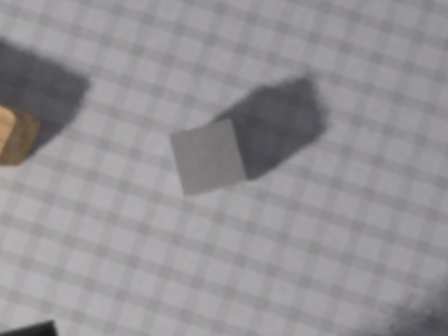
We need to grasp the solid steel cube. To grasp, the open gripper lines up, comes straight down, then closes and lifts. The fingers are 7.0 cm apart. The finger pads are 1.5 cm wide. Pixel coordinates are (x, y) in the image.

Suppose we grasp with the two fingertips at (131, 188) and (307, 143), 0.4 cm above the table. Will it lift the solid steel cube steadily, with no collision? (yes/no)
yes
